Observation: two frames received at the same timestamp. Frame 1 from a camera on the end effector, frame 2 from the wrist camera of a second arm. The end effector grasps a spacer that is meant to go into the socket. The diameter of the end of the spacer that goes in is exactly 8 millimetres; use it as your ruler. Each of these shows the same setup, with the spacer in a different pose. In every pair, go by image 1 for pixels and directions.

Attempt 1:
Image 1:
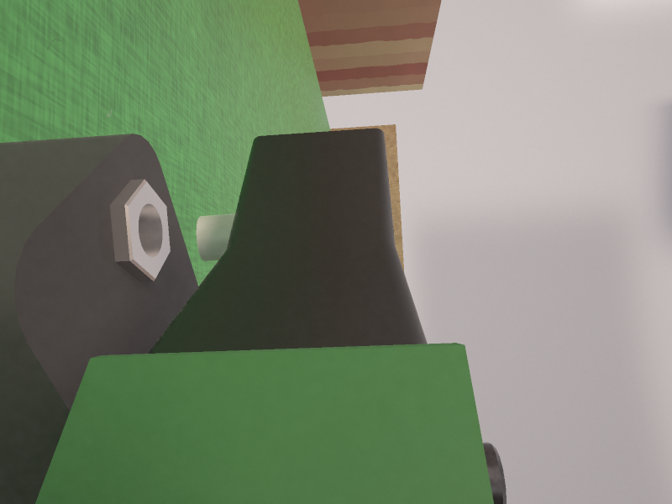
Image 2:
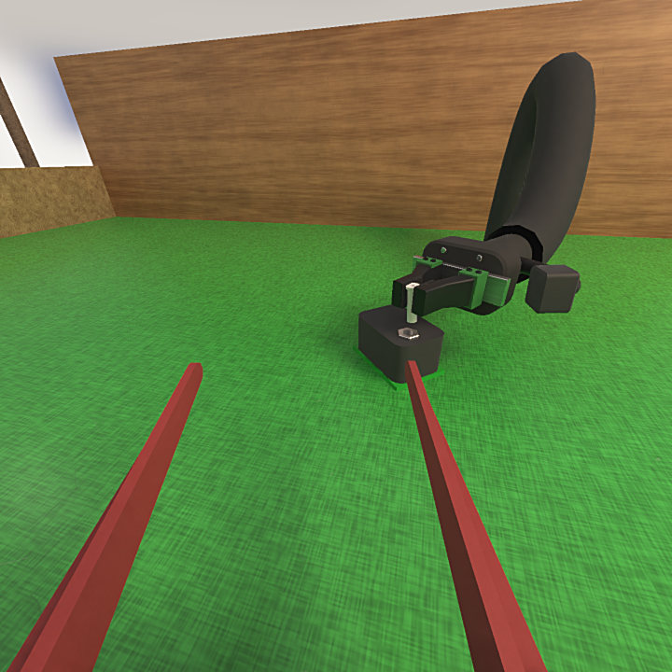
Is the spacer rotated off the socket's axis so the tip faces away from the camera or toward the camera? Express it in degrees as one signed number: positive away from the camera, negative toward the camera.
-4.4

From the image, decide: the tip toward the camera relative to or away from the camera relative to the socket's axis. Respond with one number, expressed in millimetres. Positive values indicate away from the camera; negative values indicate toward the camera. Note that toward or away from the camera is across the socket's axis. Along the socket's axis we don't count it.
-2.2

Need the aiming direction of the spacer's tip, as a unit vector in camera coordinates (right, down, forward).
[-1.00, 0.07, 0.00]

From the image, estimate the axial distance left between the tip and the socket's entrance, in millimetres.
10.3 mm

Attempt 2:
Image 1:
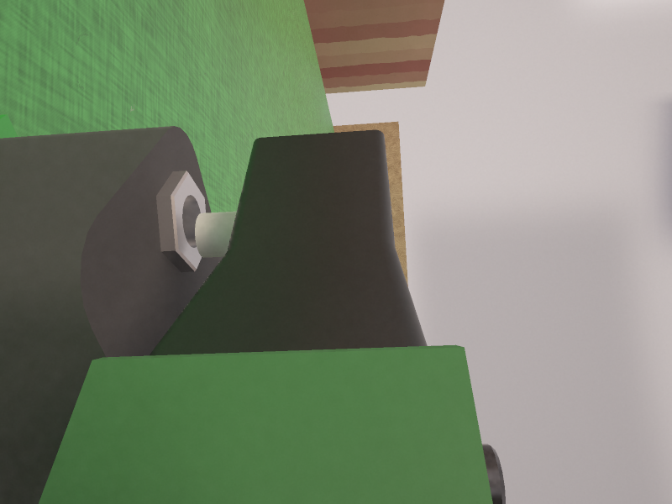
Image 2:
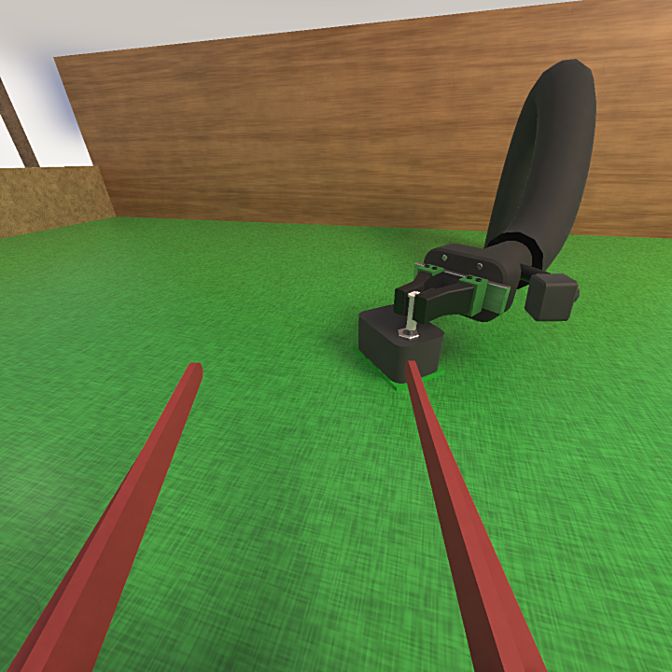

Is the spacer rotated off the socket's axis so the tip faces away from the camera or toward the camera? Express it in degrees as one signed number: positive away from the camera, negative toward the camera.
0.0

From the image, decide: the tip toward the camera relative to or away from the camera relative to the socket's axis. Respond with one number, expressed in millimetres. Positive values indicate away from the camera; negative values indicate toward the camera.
-2.6

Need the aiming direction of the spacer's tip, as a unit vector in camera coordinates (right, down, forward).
[-1.00, 0.05, 0.07]

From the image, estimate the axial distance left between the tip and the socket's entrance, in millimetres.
2.7 mm

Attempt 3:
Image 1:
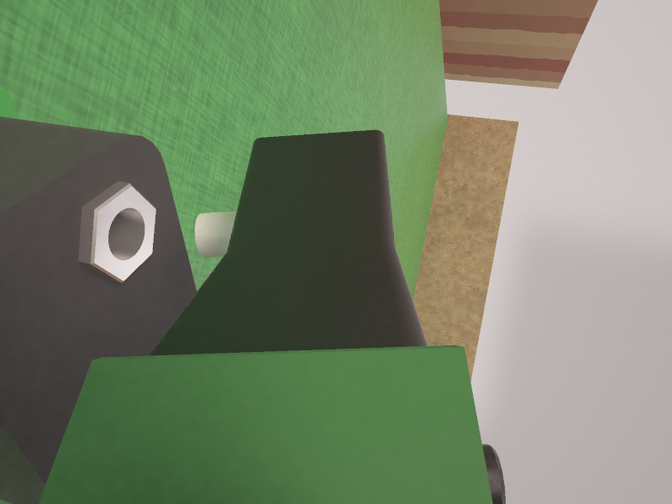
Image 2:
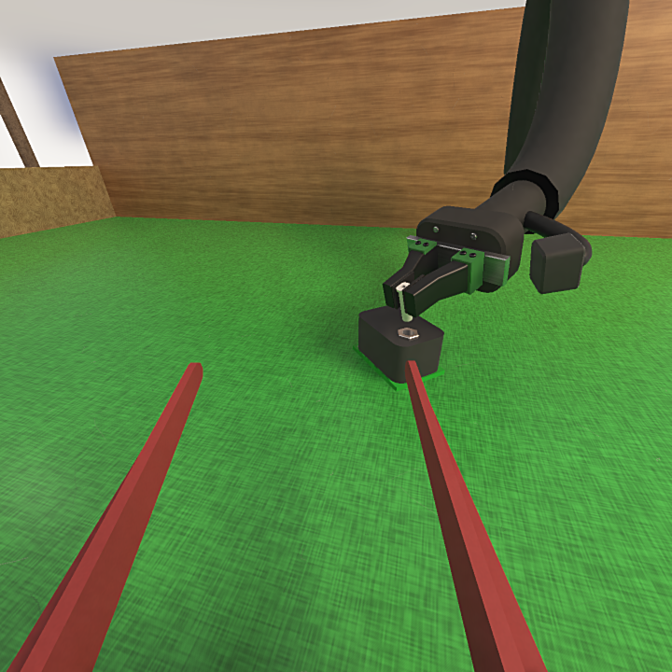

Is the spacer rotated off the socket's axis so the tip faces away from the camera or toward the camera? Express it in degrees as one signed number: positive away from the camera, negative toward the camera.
-10.3

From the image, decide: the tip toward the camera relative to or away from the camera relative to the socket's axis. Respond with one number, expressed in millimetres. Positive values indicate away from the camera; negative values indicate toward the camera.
1.8

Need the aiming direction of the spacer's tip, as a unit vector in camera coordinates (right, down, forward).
[-1.00, 0.05, 0.07]

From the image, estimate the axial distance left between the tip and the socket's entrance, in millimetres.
14.2 mm

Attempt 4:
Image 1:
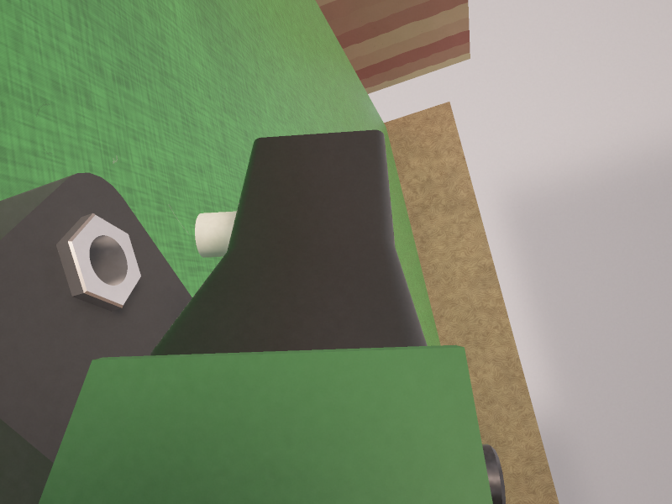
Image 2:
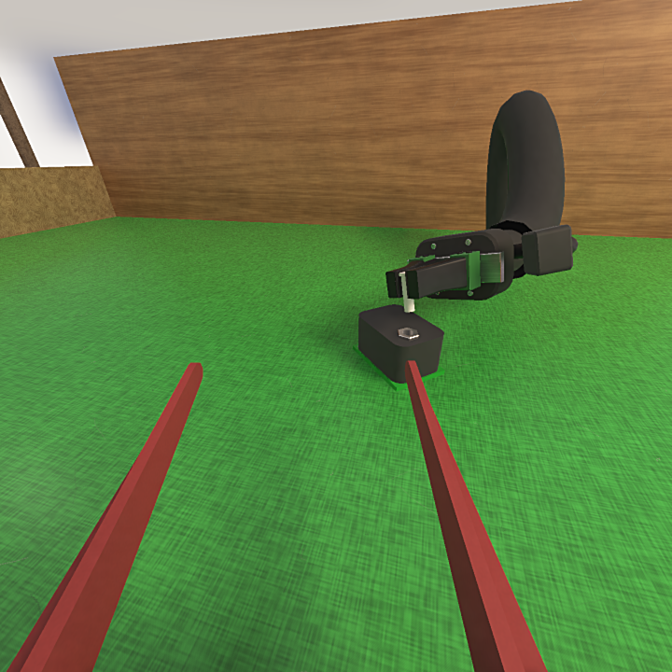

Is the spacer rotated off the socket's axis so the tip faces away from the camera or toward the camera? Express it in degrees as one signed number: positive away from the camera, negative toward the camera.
-8.8

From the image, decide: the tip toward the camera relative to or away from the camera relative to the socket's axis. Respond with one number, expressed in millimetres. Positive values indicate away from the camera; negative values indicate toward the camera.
0.5

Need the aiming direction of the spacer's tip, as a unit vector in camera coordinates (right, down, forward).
[-1.00, 0.05, 0.07]

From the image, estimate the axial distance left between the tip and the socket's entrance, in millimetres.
19.8 mm

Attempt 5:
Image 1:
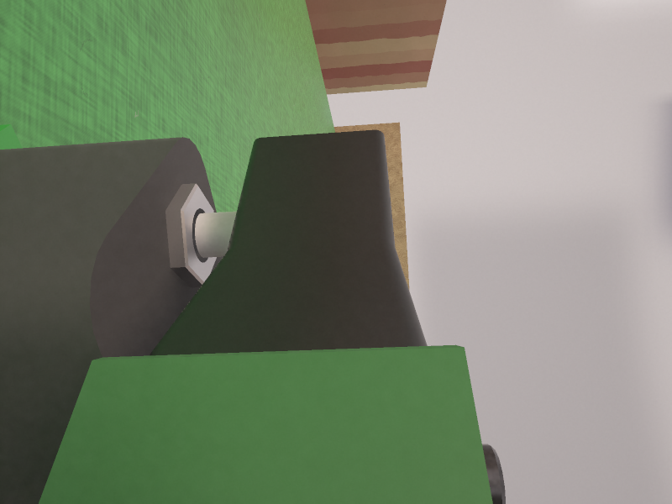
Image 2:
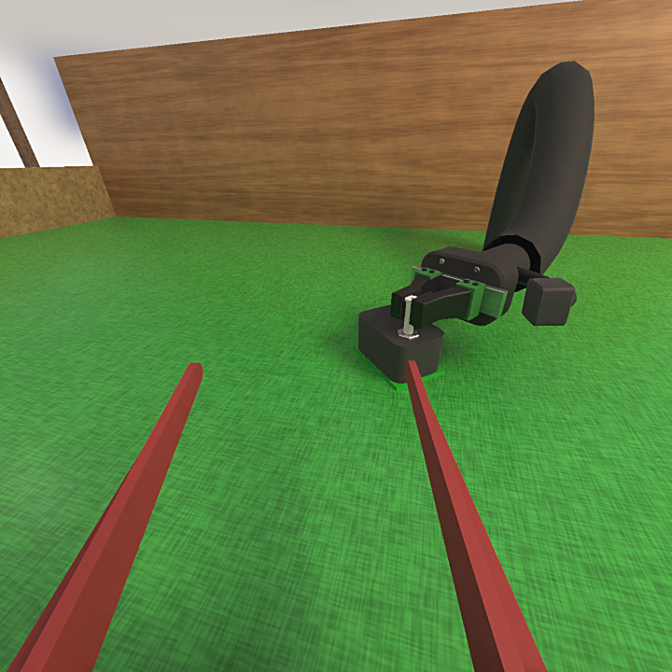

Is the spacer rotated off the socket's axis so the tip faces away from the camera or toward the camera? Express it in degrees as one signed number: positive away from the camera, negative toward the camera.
0.0

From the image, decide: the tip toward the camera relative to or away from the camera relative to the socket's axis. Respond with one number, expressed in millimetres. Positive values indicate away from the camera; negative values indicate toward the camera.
0.0

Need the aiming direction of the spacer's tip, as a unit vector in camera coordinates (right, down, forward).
[-1.00, 0.05, 0.07]

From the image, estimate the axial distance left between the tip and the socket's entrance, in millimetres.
0.1 mm

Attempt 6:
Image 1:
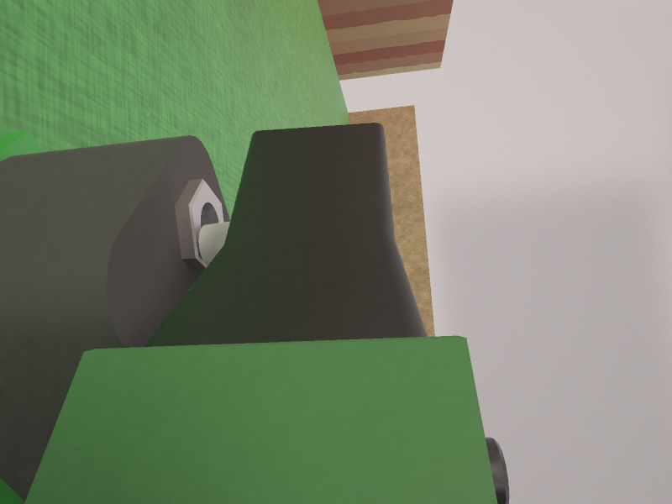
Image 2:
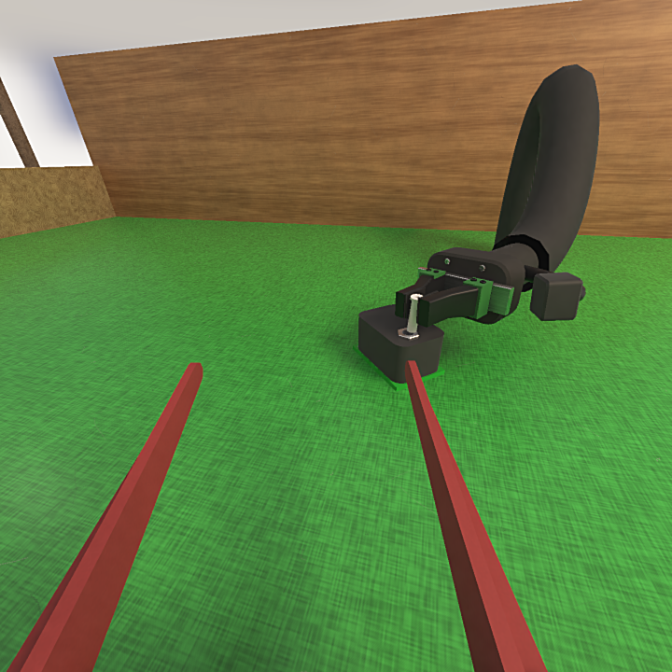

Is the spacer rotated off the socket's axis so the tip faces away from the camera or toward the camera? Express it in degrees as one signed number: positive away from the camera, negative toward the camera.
2.8

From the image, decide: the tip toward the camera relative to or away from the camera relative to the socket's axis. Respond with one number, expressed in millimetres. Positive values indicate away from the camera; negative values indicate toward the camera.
-3.1

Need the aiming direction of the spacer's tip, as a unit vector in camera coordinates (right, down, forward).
[-0.98, 0.12, 0.17]

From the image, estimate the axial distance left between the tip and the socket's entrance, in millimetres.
0.4 mm
